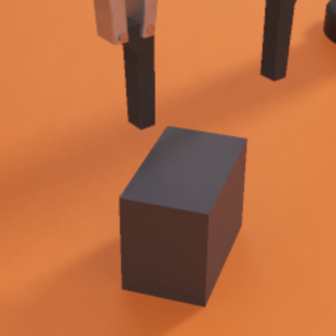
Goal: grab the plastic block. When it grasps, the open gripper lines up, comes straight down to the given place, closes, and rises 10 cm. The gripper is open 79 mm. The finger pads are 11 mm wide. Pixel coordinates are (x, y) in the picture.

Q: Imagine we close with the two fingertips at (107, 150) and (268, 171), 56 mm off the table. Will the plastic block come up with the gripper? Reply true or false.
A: false
